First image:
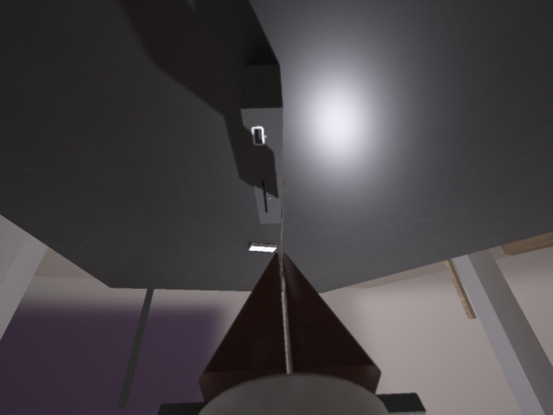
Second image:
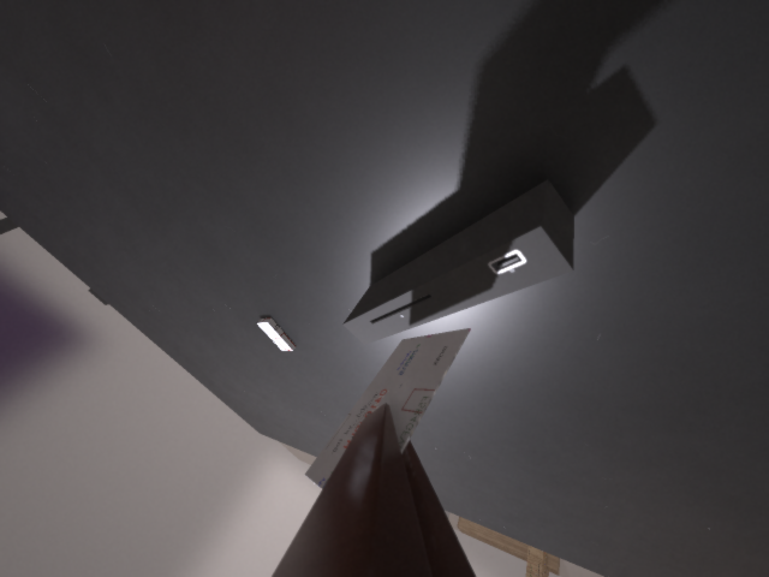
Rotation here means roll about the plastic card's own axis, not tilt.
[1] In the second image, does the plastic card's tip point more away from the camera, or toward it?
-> Away
